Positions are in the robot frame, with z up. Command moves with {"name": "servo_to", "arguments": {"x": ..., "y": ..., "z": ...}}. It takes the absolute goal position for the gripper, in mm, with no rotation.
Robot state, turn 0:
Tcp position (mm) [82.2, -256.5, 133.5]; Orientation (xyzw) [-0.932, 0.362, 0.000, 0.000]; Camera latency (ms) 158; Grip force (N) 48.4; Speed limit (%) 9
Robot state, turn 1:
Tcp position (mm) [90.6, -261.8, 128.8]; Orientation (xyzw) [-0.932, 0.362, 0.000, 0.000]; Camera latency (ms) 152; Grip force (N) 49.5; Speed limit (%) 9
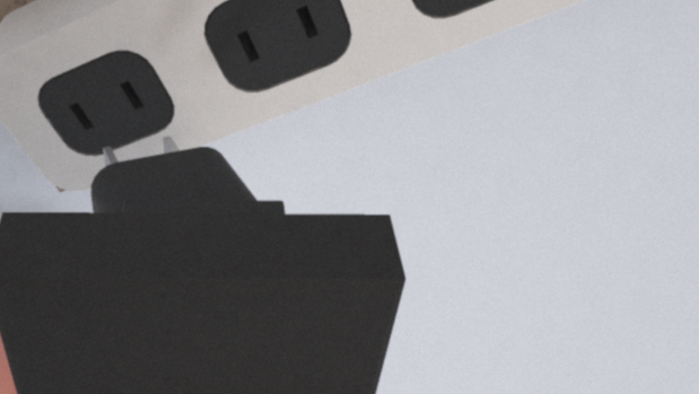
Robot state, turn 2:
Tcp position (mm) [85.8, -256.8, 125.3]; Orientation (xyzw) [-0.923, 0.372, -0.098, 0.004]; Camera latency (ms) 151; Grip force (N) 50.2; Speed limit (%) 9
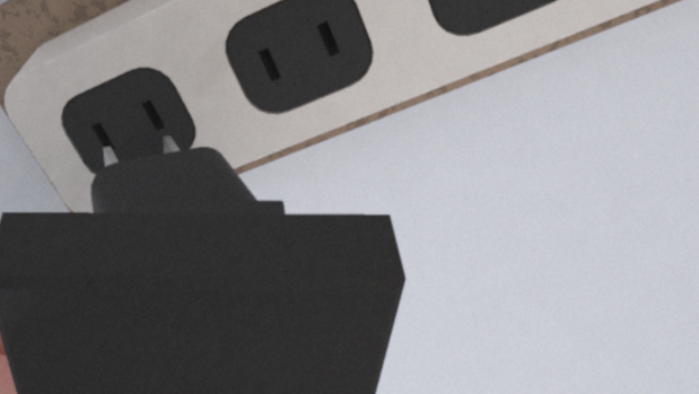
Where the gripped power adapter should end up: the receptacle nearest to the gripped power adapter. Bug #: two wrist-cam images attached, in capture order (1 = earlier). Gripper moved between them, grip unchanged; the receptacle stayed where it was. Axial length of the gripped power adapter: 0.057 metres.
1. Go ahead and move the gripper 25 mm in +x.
{"name": "servo_to", "arguments": {"x": 110.8, "y": -256.8, "z": 125.3}}

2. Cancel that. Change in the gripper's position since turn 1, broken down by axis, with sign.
[-4.8, 5.0, -3.5]
